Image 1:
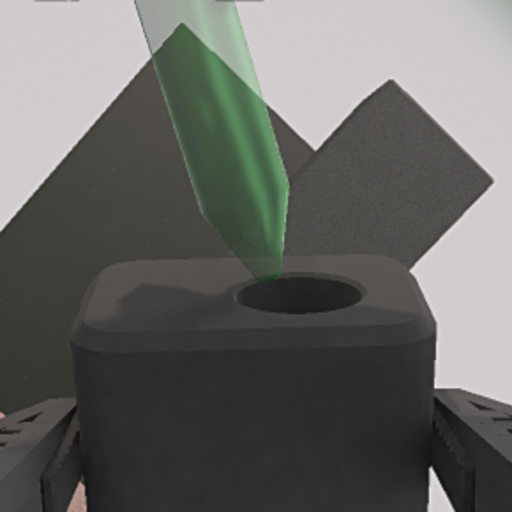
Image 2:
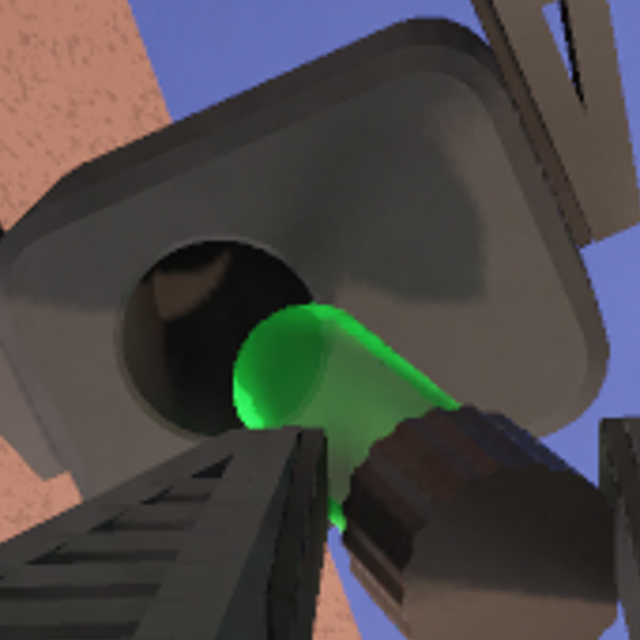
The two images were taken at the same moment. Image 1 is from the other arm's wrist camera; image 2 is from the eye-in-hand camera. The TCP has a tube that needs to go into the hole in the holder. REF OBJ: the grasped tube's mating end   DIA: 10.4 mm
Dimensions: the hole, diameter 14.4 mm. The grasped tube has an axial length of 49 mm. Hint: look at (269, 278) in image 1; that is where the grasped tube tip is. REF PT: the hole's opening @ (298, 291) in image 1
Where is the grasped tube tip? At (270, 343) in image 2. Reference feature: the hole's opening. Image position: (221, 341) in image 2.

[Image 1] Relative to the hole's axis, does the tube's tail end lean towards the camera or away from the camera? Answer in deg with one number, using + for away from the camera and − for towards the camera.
11
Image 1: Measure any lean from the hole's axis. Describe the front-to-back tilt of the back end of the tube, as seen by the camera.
Leaning away from the camera
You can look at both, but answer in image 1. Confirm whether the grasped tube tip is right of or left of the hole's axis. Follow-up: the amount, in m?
0.0033 m left
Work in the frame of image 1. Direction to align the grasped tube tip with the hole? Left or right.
right
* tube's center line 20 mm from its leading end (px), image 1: (216, 105)
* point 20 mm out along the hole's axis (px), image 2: (195, 407)
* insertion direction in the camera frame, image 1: [0.03, 0.90, 0.43]
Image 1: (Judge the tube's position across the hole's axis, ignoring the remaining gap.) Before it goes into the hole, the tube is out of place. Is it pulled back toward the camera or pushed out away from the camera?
Pushed out
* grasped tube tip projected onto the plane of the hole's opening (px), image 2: (271, 340)
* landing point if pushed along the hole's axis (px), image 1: (269, 289)
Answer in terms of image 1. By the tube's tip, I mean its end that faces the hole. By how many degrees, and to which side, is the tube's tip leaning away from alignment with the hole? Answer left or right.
16 degrees, right
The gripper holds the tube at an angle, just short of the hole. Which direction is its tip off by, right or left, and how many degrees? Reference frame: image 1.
Right, 16 degrees
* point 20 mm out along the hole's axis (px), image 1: (297, 111)
